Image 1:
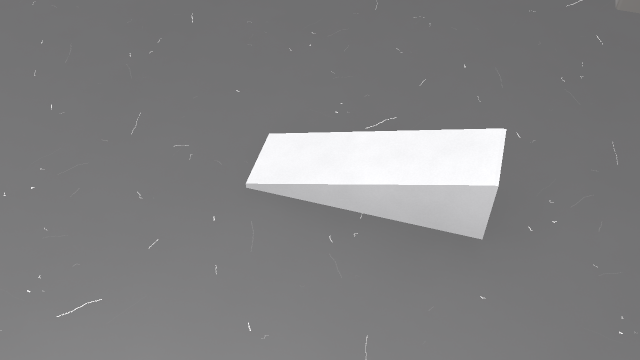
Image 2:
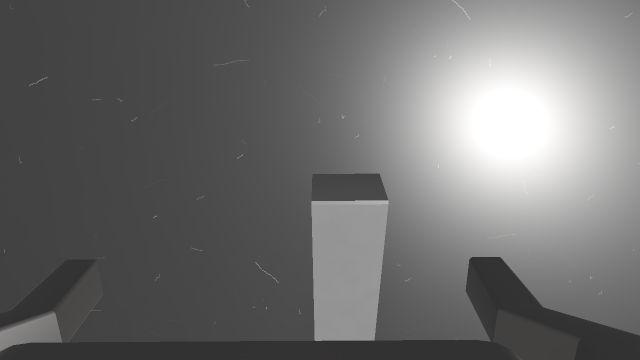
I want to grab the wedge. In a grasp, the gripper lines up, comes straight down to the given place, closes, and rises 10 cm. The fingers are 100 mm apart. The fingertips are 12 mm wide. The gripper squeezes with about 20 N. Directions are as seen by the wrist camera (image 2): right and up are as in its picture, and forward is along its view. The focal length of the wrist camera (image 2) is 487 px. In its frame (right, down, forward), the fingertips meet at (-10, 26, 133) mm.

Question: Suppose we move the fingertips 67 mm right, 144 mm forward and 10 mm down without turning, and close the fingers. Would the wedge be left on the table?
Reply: Yes

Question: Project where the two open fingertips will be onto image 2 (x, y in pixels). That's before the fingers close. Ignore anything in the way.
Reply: (332, 245) and (508, 244)

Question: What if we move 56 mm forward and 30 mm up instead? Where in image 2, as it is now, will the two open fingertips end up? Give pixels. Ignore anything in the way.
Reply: (165, 172) and (423, 170)

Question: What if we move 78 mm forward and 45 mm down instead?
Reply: (181, 344) and (412, 343)

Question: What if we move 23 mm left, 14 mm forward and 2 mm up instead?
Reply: (44, 263) and (376, 261)

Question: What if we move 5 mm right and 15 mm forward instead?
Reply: (139, 268) and (470, 266)

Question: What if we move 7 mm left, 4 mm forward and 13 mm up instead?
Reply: (81, 230) and (439, 228)

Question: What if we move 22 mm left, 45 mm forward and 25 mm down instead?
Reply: (95, 322) and (369, 320)

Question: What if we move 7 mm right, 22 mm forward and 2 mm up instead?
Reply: (152, 256) and (467, 254)

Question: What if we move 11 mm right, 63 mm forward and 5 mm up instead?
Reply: (197, 233) and (447, 231)
